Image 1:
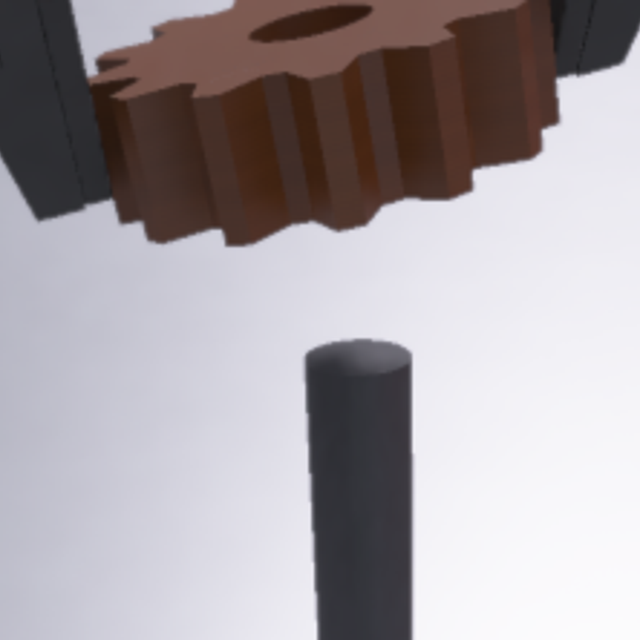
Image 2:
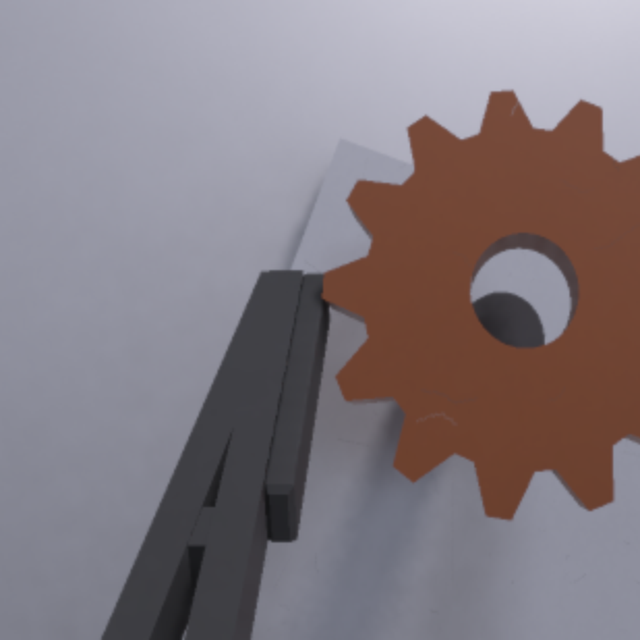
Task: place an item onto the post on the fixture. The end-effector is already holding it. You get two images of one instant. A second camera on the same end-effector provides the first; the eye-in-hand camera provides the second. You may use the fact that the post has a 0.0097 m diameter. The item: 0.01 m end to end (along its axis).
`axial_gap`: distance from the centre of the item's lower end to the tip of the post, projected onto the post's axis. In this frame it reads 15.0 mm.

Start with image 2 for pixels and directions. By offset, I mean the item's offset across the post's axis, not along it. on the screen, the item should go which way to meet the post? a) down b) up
a
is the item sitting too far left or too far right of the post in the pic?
too far left
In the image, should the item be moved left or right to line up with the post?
Right
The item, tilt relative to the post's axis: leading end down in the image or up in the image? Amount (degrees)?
Down, 0.7 degrees
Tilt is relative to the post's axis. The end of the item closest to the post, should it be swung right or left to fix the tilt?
It should be swung left.
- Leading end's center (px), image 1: [335, 164]
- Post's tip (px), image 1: [358, 357]
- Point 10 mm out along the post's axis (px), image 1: [354, 235]
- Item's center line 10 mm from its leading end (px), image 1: [311, 29]
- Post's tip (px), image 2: [502, 337]
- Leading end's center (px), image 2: [520, 301]
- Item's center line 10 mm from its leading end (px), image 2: [524, 290]
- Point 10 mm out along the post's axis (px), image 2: [519, 331]
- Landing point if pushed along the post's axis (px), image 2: [493, 313]
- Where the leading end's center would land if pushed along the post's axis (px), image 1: [342, 349]
